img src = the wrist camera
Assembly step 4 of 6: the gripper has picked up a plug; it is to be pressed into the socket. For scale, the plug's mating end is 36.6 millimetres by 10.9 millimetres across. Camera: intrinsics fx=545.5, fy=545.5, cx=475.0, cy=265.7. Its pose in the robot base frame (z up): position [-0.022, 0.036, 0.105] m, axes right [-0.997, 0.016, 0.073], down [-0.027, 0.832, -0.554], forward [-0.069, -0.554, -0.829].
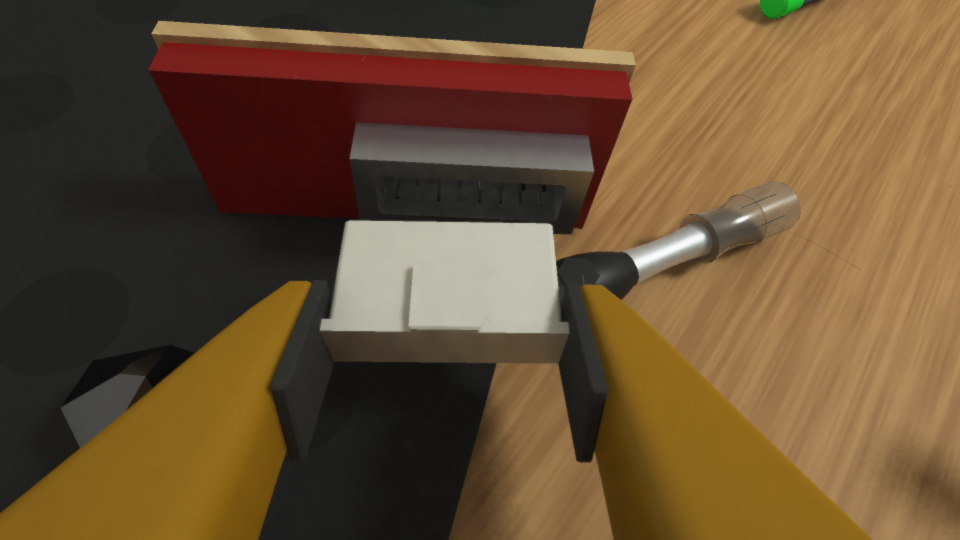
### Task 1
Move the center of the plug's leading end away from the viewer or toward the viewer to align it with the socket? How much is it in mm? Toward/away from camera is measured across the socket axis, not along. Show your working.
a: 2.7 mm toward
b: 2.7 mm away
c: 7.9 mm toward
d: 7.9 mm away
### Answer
Leading end at (449, 239), socket at (470, 200)
Gap along the axis ≈ 11.9 mm
Pushed straight in, it lands at (451, 190)
Its miss has a component of 8.9 px toward the viewer
Scale that way ≈ 3.35 px/mm
Offset = 8.9 / 3.35 = 2.7 mm
Final answer: b
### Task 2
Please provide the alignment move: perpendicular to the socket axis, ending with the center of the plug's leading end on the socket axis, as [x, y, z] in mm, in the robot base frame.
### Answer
[-3.9, 0.1, -2.5]
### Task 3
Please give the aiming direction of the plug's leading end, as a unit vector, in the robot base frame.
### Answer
[-0.02, -1.00, 0.00]
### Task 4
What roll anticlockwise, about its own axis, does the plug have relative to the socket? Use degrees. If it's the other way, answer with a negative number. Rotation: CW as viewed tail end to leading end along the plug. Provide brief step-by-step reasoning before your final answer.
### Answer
Across its leading end, its midline runs from (349, 237) to (549, 240)
Matched to the socket, that would run from (348, 234) to (548, 243)
So it's rolled about 3° anticlockwise
Final answer: +3
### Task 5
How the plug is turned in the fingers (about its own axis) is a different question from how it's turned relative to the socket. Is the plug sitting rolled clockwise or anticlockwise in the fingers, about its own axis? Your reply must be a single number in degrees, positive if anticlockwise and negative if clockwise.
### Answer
0
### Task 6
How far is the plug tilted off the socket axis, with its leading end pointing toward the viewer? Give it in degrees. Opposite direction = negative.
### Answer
0
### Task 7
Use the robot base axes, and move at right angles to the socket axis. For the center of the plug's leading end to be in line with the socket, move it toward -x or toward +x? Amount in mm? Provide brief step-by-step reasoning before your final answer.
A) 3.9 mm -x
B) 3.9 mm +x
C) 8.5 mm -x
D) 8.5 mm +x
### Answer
Move to the right ≈ 3.8 mm, along [-1.00, 0.02, 0.04]
Move away from the viewer ≈ 2.7 mm, along [-0.04, 0.00, -1.00]
x: 3.8 × -1.0 + 2.7 × -0.04 = -3.9 mm
Final answer: A
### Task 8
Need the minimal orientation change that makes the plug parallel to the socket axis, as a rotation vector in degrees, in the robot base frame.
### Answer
[0, 0, 0]
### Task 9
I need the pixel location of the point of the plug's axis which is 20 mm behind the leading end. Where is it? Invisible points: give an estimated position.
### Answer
(446, 337)
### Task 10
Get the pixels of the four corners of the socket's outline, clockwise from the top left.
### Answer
(374, 175), (567, 185), (556, 221), (378, 213)
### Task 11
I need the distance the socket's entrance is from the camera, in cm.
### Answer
11.0 cm
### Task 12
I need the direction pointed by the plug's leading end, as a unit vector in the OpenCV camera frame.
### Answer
[0.00, -0.83, 0.56]
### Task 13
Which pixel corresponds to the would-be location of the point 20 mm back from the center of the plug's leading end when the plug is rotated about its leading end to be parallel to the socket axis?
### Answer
(446, 337)
